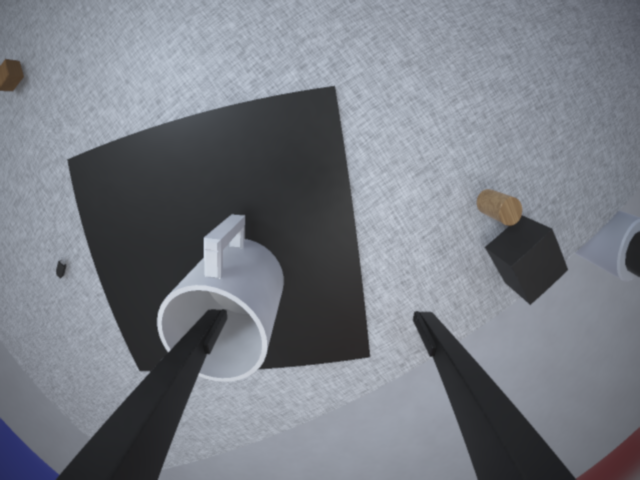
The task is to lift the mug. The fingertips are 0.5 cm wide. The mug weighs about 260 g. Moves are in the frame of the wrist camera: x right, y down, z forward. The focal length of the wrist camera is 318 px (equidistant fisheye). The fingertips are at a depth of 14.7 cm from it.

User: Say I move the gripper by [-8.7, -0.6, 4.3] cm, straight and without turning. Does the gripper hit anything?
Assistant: No.
